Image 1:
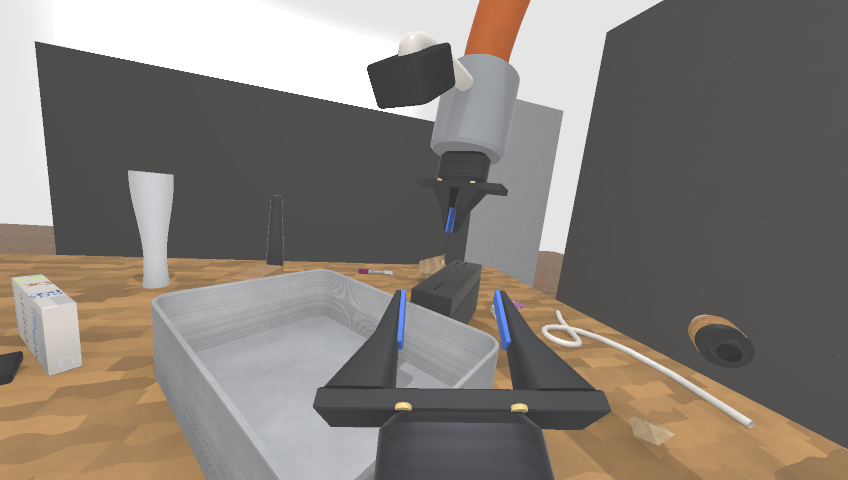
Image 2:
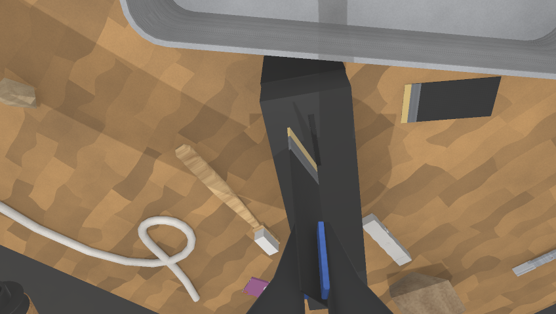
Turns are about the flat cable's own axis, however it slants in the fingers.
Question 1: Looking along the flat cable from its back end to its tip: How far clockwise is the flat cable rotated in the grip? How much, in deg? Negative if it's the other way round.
-26
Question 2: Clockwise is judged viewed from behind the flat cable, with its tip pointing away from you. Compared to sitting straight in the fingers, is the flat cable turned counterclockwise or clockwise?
counterclockwise
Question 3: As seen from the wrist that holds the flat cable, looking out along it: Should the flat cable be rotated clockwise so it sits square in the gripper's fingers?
yes
